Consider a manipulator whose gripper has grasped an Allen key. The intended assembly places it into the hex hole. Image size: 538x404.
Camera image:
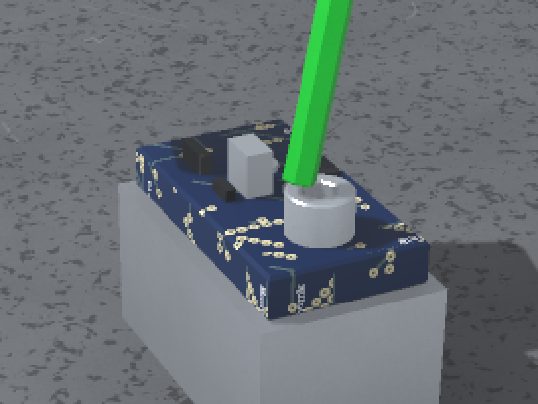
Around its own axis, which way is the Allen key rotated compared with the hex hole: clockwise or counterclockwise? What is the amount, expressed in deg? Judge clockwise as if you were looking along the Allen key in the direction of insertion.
clockwise, 16 degrees
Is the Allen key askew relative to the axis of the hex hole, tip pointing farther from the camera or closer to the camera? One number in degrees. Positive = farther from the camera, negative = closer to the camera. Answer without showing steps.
-15
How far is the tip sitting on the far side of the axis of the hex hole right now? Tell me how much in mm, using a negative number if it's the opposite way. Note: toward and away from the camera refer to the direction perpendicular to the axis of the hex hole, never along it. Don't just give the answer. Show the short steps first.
Tip at (298, 183), hex hole at (320, 189)
Gap along the axis ≈ 1.9 mm
Pushed straight in, it lands at (298, 193)
Its miss has a component of 4.4 px closer to the camera
Scale that way ≈ 2.54 px/mm
Offset = 4.4 / 2.54 = 1.7 mm
Answer: -1.7
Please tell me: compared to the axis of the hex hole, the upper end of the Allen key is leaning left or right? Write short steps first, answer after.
Tip at (298, 183)
30 mm back along its center line: (332, 15)
If it were straight, that would be at (303, 23)
The difference has a component of 29.1 px right
At about 5.86 px/mm, that's 29.1 / 5.86 = 5.0 mm
Its upper end leans asin(5.0 / 30) = 10° that way, so its tip points left
Answer: right
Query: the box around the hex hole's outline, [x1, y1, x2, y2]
[303, 181, 336, 197]
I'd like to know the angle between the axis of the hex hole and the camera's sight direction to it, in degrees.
63 degrees
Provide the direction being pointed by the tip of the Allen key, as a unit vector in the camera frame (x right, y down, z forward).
[-0.18, 0.94, 0.29]
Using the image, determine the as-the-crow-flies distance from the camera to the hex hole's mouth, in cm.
33.9 cm
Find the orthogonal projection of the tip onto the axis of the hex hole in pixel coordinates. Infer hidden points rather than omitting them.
(320, 179)
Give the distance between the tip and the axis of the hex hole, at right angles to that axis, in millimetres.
4.2 mm
